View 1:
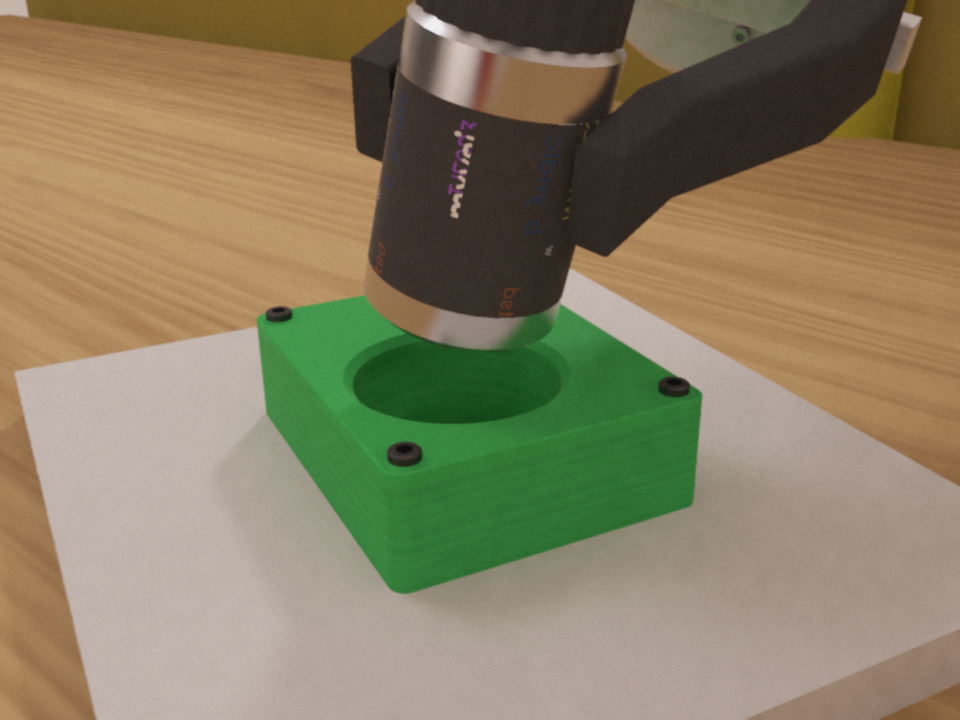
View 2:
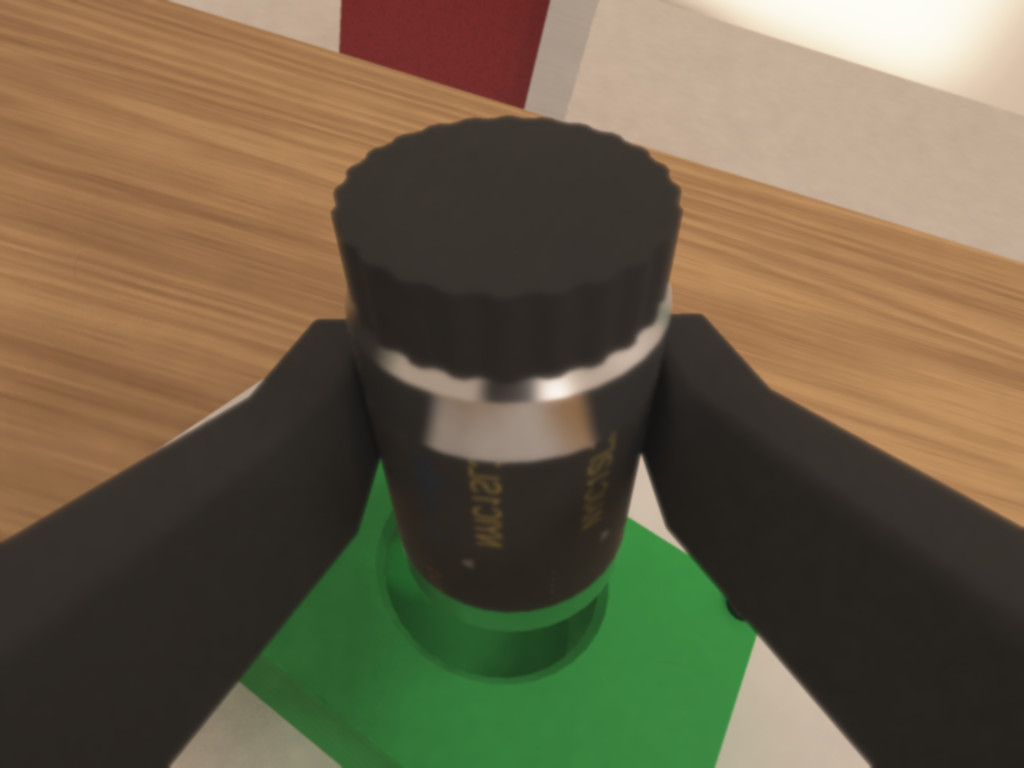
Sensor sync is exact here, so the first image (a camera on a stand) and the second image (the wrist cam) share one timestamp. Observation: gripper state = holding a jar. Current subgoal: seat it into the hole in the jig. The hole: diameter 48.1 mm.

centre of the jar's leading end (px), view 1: (458, 305)
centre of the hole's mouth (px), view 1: (457, 371)
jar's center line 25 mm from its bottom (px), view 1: (480, 203)
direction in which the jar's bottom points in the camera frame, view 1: [-0.20, 0.84, 0.50]
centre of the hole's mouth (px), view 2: (495, 562)
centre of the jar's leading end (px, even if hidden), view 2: (512, 530)
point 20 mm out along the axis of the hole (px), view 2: (516, 512)
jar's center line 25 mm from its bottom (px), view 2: (511, 453)
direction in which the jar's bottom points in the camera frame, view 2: [0.01, 0.70, 0.72]
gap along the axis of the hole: 15.5 mm
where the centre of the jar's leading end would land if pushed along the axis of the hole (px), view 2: (496, 568)
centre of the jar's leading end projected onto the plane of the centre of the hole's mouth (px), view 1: (460, 368)
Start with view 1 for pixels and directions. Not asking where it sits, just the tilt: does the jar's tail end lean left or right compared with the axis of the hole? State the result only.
right
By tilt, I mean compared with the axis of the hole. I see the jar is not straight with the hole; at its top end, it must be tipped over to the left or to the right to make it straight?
It must be tipped to the left.
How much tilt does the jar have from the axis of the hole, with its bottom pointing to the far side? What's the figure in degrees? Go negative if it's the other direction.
7
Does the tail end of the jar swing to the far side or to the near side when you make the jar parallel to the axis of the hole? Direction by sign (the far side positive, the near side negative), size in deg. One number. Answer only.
7
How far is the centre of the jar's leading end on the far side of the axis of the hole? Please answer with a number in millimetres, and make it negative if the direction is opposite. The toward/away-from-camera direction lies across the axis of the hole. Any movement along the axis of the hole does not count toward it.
1.2
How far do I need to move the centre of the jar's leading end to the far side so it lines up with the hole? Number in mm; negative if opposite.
-1.2
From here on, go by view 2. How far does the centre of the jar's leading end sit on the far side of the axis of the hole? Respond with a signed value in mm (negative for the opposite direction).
-1.3
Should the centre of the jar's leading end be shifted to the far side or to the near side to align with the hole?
far side
